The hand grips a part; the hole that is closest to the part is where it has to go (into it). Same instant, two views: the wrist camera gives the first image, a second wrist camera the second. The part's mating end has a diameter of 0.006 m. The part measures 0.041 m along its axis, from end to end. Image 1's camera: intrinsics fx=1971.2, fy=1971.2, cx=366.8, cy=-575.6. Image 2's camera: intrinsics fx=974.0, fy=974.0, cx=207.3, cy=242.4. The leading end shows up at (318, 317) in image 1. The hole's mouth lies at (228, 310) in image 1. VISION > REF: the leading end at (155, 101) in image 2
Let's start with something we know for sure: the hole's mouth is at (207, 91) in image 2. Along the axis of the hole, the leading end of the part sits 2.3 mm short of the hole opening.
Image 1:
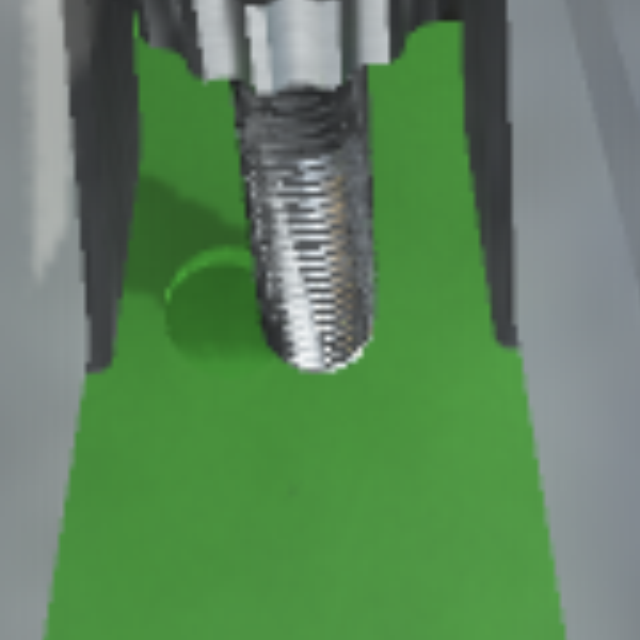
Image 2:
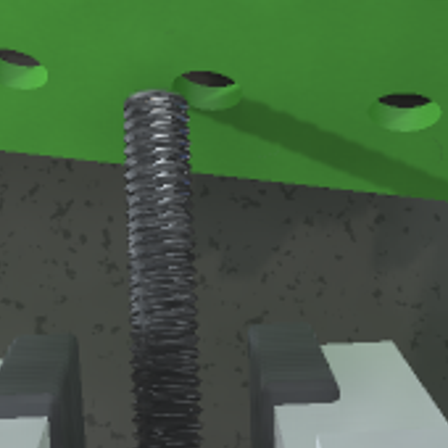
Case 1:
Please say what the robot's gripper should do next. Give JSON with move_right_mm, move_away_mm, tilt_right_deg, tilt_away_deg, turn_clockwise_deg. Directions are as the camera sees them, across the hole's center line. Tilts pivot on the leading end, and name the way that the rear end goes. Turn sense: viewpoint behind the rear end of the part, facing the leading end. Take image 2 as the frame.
{"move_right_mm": 4.4, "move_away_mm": 0.6, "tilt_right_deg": -10, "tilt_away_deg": -5, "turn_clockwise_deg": 0}
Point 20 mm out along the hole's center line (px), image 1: (276, 163)
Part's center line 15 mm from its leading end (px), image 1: (307, 174)
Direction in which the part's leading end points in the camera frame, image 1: [0.02, 0.74, 0.67]
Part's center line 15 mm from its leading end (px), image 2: (161, 262)
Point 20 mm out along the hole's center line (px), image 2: (177, 295)
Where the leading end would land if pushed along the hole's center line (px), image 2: (159, 79)
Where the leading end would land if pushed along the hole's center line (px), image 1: (312, 331)
